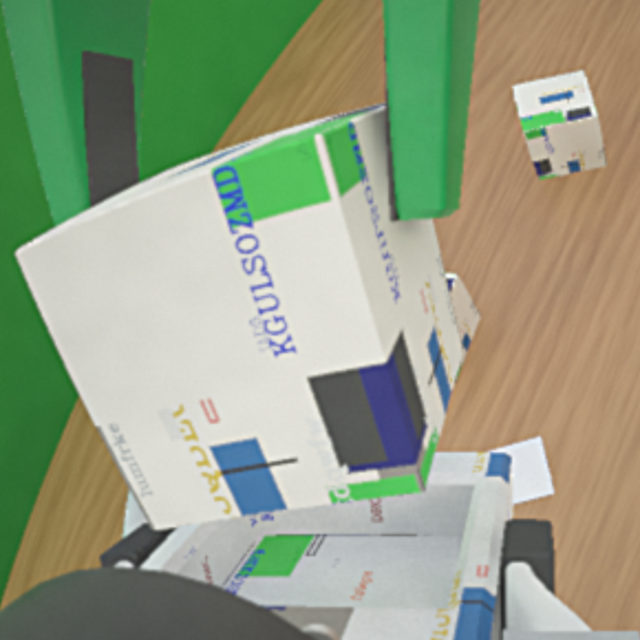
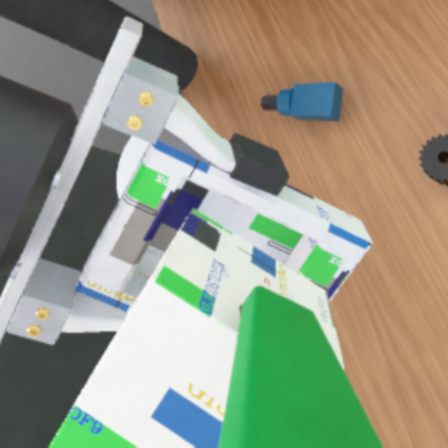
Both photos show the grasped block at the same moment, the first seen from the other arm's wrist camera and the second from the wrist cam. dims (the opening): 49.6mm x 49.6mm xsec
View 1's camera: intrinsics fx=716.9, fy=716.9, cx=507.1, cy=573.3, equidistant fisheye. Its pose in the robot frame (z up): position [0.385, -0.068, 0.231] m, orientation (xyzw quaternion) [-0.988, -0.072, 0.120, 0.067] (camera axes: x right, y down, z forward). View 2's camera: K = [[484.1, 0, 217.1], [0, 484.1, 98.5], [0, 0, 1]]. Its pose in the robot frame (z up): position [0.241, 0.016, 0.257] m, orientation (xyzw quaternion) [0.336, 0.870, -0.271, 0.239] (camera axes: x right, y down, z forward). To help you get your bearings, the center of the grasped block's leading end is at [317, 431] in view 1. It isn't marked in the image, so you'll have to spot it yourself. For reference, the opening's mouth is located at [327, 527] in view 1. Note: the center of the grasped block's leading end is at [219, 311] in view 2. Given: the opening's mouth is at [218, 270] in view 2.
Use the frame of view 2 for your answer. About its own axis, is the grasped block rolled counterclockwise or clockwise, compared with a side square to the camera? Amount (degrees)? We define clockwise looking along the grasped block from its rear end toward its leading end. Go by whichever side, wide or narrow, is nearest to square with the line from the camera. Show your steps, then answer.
Across its leading end, its midline runs from [155, 269] to [285, 353]
Square to the camera, that would run from [146, 291] to [294, 331]
So it's rolled about 19° clockwise
Answer: Clockwise, 19°

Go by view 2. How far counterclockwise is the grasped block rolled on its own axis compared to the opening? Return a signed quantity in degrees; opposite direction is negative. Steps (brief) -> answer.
Across its leading end, its midline runs from [155, 269] to [285, 353]
Matched to the opening, that would run from [153, 272] to [286, 351]
So it's rolled about 2° clockwise
Answer: -2

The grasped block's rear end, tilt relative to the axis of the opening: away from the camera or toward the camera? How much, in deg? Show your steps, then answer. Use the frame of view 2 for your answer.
If it were straight, the grasped block would be seen about 42° from end-on
It's seen about 28° from end-on
Its rear end leans 42 - 28 = 14° toward the camera, so its leading end points away from the camera
Answer: Toward, 14°
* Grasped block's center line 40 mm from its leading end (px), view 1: [240, 212]
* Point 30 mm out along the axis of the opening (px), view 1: [307, 365]
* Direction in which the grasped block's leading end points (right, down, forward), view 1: [0.18, 0.73, 0.65]
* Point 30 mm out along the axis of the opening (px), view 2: [218, 340]
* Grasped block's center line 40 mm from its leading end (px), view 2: [199, 401]
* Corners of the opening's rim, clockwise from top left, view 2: [186, 182], [319, 244], [247, 349], [121, 295]
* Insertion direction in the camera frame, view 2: [0.00, -0.31, 0.95]
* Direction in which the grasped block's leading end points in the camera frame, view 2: [0.12, -0.07, 0.99]
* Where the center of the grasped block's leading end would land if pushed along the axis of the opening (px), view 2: [219, 272]
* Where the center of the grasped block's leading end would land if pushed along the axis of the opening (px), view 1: [329, 526]

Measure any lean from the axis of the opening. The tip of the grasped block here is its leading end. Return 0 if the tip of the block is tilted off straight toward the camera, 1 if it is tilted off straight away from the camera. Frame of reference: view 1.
1
